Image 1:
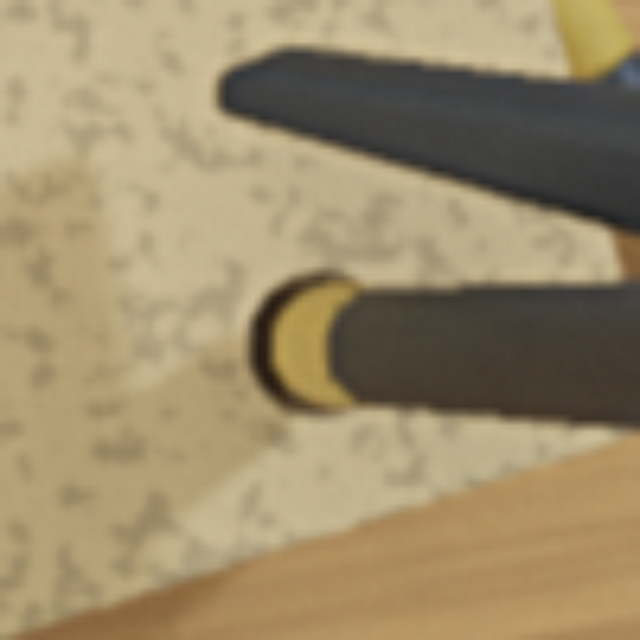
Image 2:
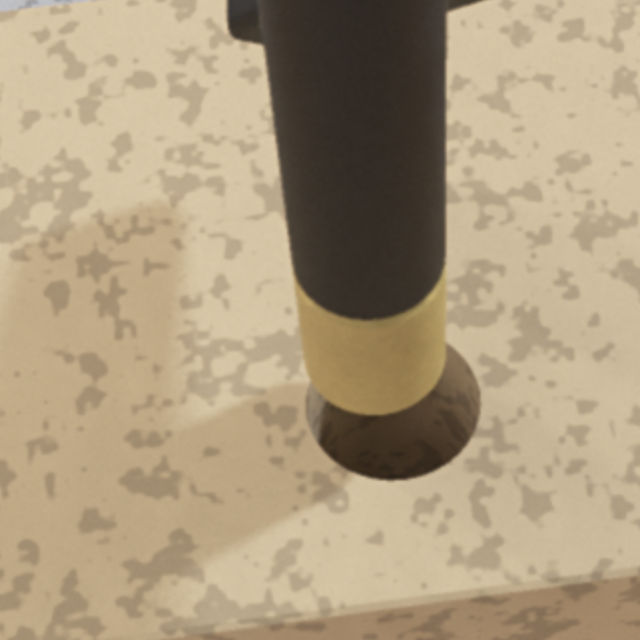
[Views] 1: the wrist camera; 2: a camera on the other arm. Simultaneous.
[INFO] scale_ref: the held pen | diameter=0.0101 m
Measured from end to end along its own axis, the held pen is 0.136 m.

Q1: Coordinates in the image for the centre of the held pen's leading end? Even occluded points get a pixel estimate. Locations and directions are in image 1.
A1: (331, 345)
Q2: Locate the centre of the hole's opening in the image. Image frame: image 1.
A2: (322, 344)
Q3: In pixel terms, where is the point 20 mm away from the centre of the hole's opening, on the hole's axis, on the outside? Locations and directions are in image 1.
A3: (401, 347)
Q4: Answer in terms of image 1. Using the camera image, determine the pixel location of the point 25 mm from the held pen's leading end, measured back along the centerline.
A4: (436, 349)
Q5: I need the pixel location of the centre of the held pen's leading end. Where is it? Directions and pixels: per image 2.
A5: (375, 359)
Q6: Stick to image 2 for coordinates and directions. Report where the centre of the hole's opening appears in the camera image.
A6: (393, 402)
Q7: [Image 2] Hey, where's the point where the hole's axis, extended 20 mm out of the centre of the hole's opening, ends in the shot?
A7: (386, 254)
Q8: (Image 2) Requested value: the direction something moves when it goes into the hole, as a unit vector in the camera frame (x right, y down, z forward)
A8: [0.01, 0.45, 0.89]
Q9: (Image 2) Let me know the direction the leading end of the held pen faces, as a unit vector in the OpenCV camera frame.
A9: [0.01, 0.45, 0.89]
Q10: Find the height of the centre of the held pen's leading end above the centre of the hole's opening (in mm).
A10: 6
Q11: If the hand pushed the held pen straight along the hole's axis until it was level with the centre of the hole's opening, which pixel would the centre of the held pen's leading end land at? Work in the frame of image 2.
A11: (377, 401)
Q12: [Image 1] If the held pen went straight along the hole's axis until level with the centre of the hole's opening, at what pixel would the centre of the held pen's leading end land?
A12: (308, 344)
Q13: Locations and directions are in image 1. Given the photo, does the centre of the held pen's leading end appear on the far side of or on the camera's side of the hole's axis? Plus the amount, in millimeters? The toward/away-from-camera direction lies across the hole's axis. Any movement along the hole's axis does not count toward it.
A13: 1 mm to the camera's side
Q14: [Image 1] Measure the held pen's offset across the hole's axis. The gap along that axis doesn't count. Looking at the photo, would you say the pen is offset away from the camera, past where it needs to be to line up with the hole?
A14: No
